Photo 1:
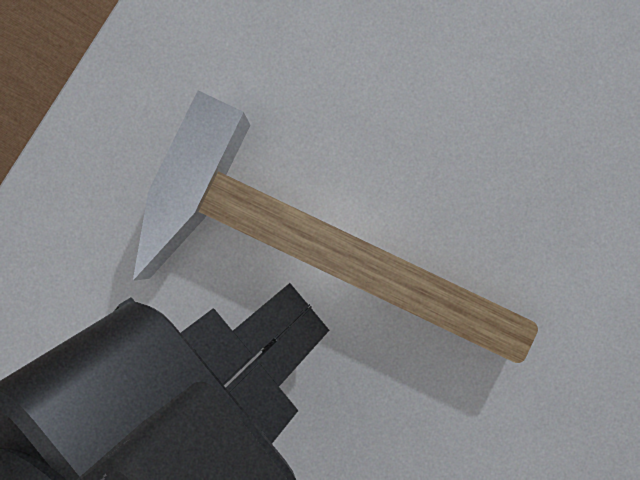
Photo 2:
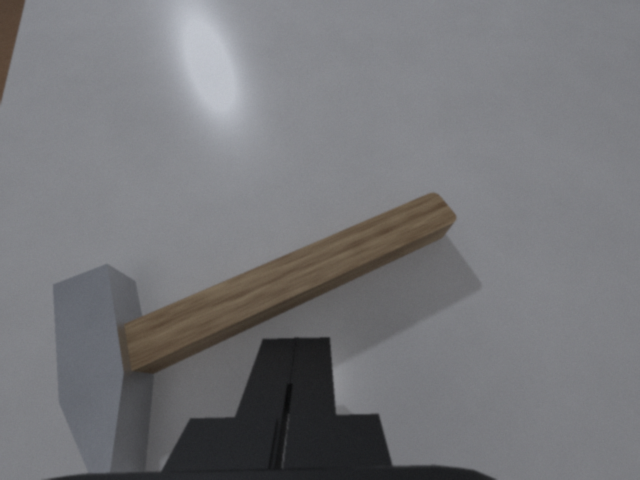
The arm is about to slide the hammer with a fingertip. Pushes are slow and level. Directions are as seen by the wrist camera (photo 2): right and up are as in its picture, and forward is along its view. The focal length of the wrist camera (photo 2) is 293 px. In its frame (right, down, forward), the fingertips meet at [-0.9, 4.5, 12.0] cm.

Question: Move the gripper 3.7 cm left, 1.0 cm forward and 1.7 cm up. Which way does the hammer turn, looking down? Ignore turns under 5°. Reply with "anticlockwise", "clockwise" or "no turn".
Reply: anticlockwise

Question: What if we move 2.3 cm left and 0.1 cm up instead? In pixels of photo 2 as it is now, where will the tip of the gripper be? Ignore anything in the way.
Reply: [240, 346]
